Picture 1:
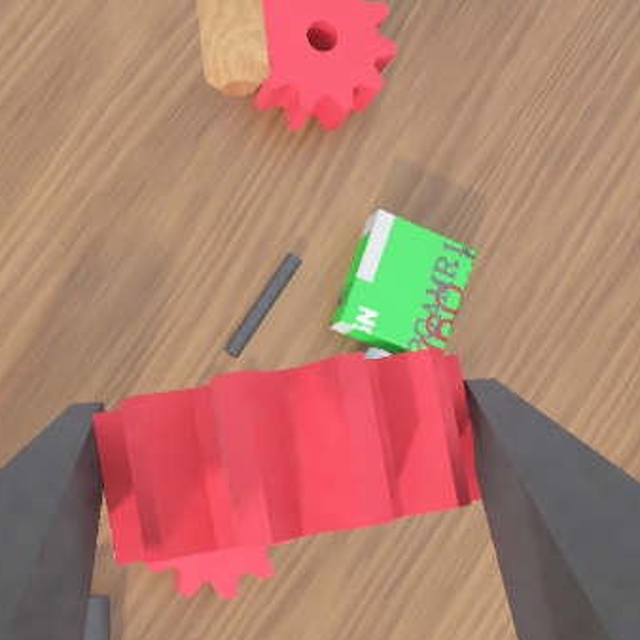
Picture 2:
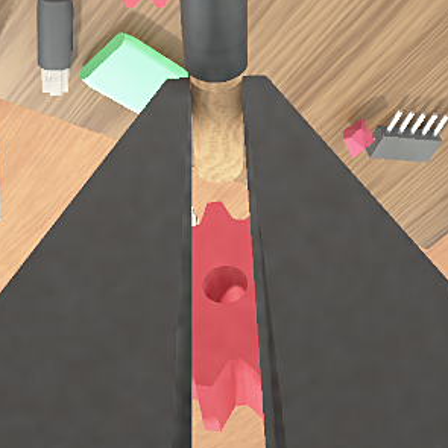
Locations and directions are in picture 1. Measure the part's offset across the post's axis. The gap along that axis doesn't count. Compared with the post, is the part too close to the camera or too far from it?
Too far
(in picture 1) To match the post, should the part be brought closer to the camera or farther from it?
Closer
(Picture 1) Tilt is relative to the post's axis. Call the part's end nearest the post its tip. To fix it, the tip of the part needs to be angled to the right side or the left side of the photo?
It needs to be angled to the right side.
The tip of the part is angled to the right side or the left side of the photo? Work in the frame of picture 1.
It is angled to the left side.
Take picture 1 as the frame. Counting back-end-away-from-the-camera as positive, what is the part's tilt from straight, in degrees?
2 degrees
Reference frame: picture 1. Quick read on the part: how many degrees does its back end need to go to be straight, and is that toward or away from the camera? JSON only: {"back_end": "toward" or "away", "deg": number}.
{"back_end": "toward", "deg": 2}
